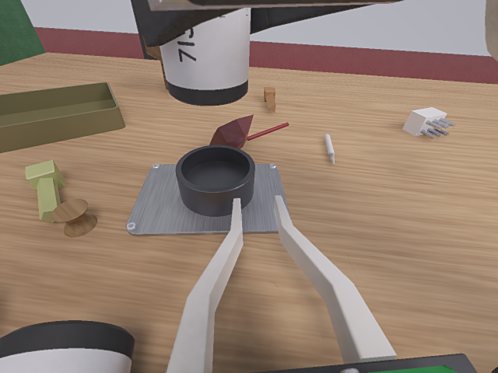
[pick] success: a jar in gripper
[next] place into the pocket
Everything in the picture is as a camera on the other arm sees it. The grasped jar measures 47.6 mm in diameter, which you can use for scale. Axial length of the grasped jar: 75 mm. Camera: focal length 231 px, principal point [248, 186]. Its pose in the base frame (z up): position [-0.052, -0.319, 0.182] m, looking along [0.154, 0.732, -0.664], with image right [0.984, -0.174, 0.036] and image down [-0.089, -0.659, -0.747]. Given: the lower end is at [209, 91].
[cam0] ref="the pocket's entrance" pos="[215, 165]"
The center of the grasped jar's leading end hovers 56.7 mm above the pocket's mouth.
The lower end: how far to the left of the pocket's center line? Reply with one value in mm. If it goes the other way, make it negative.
0.8
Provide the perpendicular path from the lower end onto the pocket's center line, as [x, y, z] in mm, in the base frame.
[0.9, 0.7, 0.0]
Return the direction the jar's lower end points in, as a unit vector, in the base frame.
[0.00, 0.00, -1.00]
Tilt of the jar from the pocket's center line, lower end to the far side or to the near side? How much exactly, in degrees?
0°
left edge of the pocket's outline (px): [181, 167]
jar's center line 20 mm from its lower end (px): [206, 55]
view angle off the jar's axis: 71°
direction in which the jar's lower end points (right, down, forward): [-0.04, 0.75, 0.66]
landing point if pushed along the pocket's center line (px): [214, 166]
